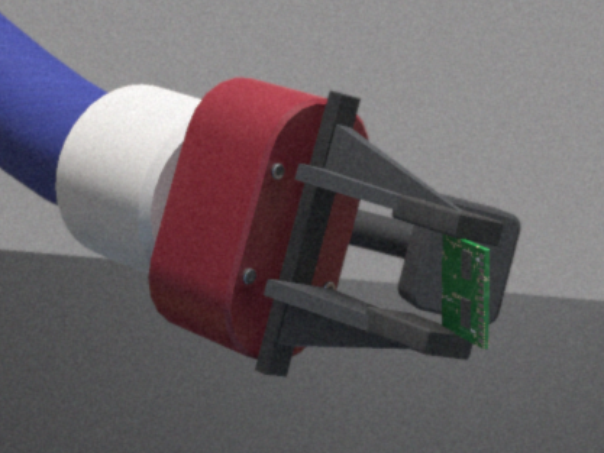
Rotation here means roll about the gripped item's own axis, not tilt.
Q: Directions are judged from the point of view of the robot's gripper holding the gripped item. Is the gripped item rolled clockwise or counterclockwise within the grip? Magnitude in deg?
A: 15° clockwise

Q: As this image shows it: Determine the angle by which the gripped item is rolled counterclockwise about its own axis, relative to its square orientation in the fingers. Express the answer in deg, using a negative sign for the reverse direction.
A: 15

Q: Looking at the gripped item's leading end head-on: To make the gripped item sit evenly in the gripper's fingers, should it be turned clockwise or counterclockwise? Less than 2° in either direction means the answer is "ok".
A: Clockwise

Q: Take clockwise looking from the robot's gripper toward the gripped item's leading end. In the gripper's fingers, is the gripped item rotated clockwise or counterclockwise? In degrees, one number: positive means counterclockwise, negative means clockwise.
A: -15
